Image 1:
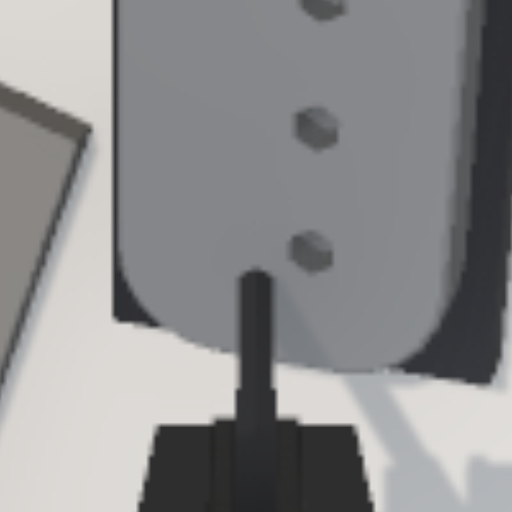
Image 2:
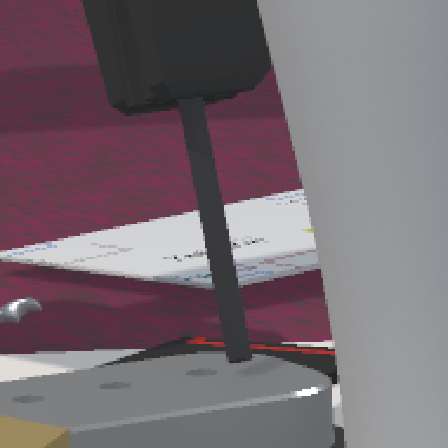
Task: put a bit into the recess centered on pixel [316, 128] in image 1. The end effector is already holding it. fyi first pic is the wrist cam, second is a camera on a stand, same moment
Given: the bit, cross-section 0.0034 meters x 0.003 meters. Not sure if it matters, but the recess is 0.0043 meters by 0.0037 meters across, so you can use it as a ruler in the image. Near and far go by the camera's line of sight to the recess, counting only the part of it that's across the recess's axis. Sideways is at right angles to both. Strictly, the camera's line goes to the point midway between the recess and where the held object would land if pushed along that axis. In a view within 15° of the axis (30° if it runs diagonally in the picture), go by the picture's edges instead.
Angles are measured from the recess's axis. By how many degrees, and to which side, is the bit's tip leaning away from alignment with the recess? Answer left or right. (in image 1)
15 degrees, left
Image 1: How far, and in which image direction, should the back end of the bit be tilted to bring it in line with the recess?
15° to the left
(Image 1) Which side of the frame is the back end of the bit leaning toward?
Right
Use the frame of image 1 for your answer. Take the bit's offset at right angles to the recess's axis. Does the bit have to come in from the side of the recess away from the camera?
Yes
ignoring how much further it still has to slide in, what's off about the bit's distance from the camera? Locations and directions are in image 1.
it's too far
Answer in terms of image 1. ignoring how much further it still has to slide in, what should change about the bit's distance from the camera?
make it closer
